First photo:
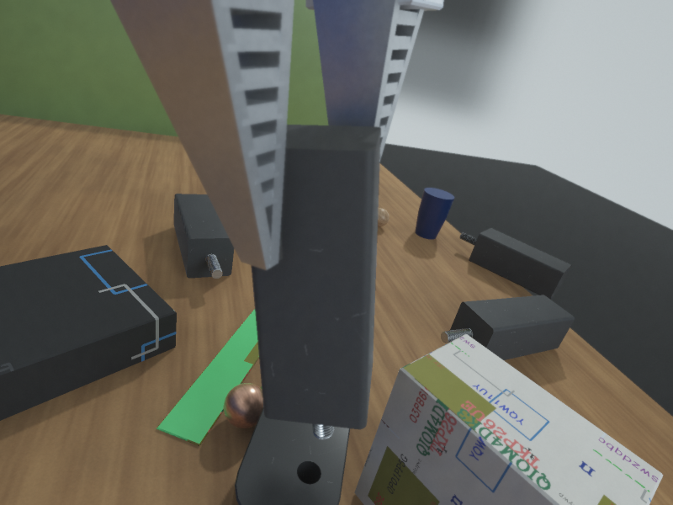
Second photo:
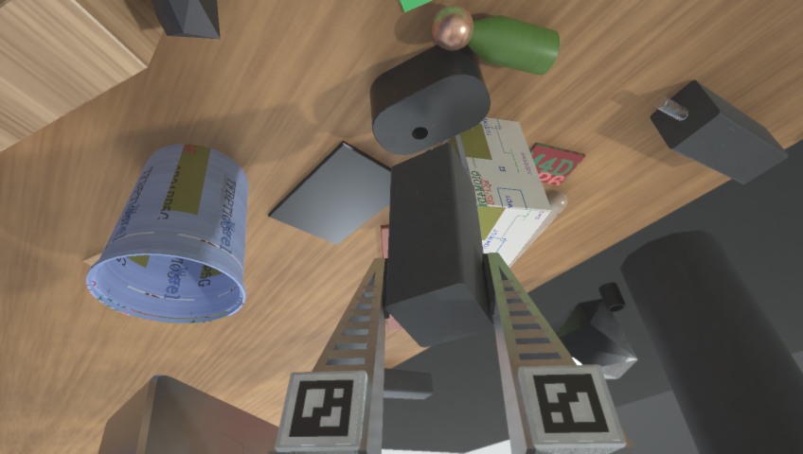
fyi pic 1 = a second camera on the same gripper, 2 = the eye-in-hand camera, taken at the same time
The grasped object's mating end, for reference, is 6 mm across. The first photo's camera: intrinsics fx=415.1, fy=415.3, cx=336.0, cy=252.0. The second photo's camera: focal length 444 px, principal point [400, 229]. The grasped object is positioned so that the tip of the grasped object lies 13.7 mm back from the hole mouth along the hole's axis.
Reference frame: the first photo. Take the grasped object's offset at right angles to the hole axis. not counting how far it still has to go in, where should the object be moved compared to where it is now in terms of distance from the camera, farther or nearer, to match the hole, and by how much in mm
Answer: nearer, 3.4 mm
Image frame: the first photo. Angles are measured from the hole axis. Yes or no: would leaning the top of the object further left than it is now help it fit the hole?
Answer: no
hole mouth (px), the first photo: [309, 472]
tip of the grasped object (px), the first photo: [323, 431]
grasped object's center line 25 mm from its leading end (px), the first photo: [322, 360]
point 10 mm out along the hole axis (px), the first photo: [315, 449]
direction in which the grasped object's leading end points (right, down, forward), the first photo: [0.00, 0.90, 0.44]
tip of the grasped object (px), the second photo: [432, 154]
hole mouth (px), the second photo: [419, 133]
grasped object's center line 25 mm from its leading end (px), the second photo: [434, 192]
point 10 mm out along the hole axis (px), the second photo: [422, 149]
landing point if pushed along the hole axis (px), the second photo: [427, 131]
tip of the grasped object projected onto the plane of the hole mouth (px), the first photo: [314, 462]
